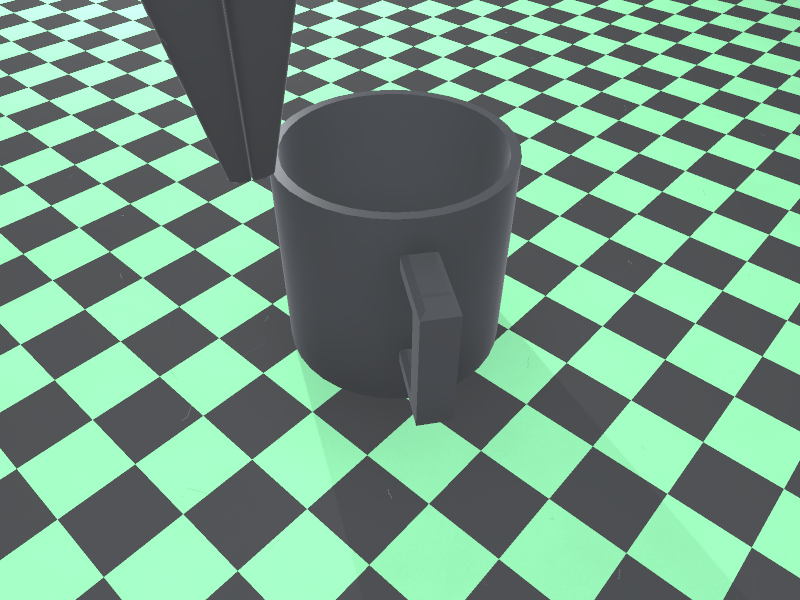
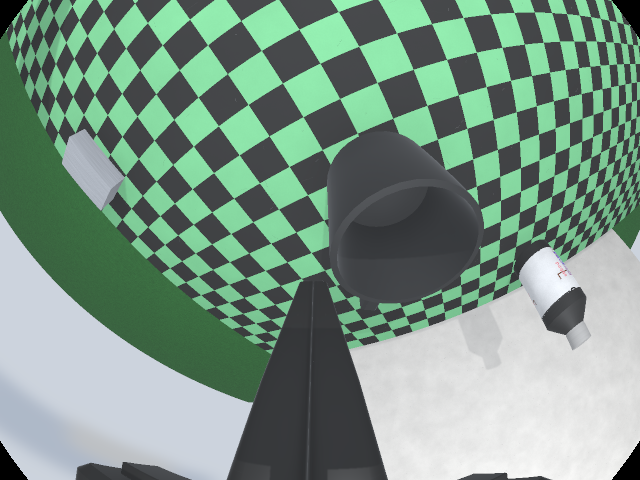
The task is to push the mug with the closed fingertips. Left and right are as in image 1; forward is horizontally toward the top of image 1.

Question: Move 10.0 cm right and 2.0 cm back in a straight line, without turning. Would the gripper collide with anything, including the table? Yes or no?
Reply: No
